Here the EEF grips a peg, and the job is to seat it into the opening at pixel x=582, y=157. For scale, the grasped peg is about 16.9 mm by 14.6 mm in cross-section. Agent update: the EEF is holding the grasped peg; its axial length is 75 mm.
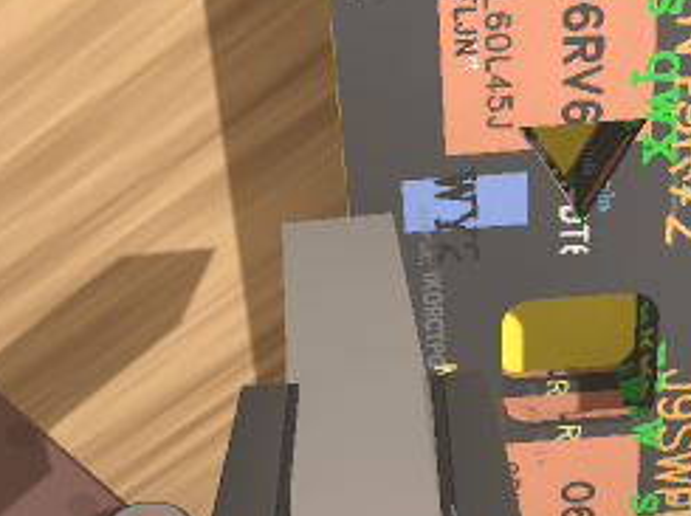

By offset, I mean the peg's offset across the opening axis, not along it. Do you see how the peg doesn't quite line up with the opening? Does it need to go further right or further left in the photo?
It needs to go further right.
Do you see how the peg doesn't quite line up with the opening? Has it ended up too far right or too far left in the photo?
It's ended up too far left.
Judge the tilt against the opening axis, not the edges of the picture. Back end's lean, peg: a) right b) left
a
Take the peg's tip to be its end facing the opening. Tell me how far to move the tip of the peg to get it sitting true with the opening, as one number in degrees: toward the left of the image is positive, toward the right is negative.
-3°
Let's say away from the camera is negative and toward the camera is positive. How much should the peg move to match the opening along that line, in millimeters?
+1.1 mm
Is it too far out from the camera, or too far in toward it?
Too far out from the camera, 1.1 mm.
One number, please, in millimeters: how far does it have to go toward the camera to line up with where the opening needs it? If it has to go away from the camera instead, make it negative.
+1.1 mm
